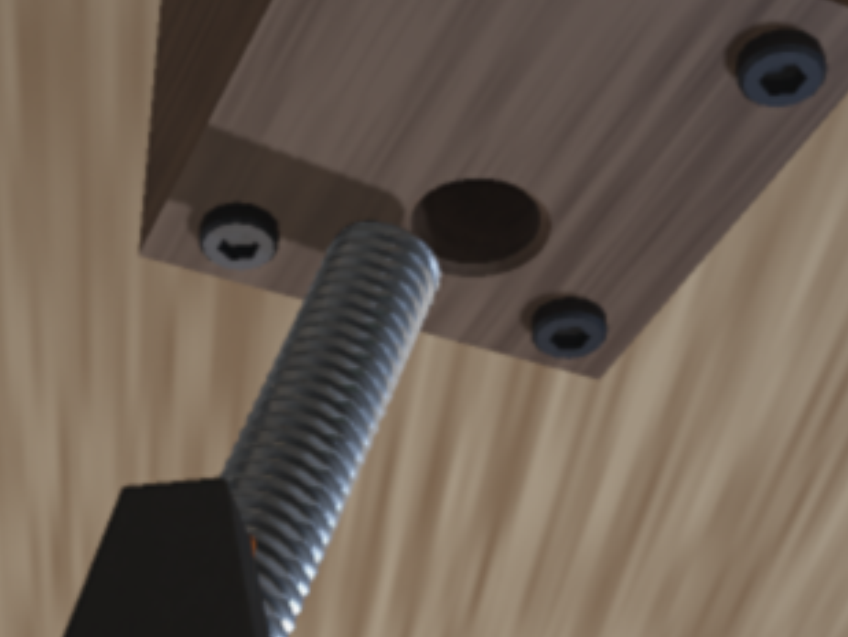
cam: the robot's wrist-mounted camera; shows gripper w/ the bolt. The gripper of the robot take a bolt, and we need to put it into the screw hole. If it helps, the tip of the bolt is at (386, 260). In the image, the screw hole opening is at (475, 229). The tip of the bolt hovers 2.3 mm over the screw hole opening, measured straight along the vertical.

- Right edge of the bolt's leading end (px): (439, 271)
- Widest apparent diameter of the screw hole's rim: 131 px
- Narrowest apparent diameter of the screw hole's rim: 86 px
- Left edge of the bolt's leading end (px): (332, 250)
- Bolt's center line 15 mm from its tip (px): (316, 416)
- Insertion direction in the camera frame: [0.00, -0.81, 0.58]
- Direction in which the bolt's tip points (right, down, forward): [0.30, -0.71, 0.63]
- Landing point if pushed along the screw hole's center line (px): (386, 235)
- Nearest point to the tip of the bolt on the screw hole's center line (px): (476, 255)
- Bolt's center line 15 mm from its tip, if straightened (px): (386, 440)
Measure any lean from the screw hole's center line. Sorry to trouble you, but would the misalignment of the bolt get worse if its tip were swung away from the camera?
Yes
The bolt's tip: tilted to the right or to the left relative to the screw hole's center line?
Right
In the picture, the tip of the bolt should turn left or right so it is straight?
left
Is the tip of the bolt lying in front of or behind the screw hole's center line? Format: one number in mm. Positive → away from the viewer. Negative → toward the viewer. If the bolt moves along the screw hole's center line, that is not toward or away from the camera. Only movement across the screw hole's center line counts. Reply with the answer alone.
0.4
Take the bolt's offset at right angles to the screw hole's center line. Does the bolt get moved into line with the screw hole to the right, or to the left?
right
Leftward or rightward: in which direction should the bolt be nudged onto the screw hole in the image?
Rightward
